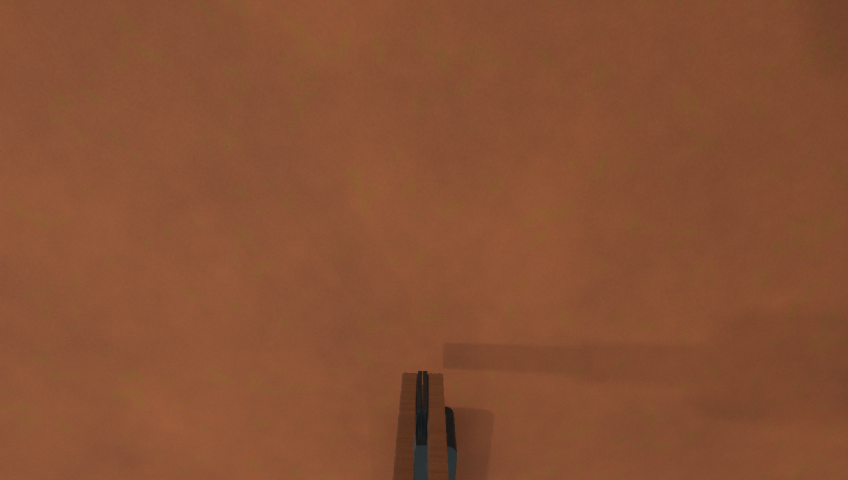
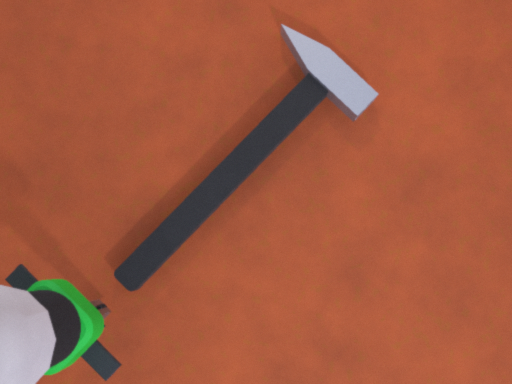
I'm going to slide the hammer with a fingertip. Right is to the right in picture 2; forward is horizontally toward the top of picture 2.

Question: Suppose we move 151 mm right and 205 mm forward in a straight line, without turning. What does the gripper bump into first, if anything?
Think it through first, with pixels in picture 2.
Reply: Path of the gripper's tip: [100, 310] to [284, 66]
Height above the table: 16 mm to 16 mm
After 22 mm, a finger hits the hammer at [127, 288].
Answer: The hammer
